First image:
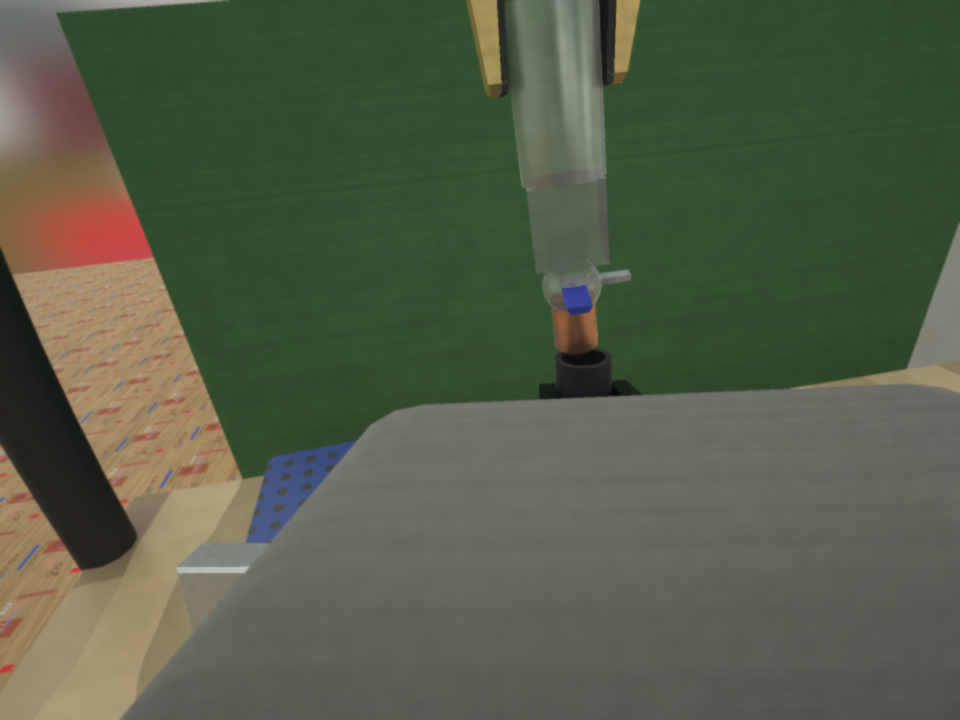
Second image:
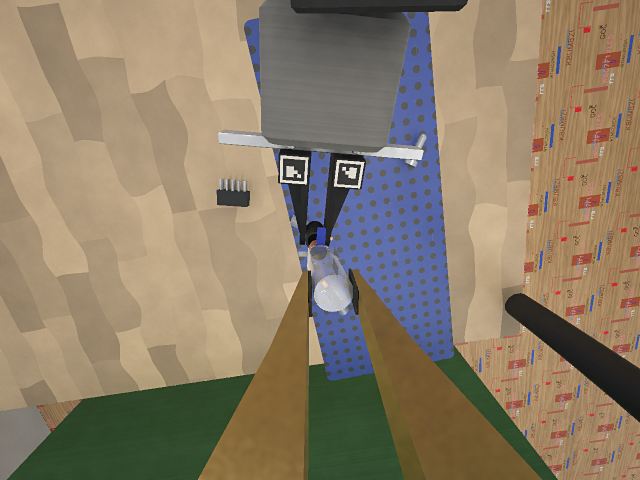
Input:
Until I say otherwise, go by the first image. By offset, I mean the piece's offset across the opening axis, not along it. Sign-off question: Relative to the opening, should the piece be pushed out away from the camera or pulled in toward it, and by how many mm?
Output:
In toward the camera, 2.9 mm
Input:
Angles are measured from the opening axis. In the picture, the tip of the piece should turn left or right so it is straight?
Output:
left
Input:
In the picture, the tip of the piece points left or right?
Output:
right
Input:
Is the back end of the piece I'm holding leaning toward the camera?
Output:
Yes.
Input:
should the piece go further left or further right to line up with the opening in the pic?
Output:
further right
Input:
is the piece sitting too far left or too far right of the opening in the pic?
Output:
too far left
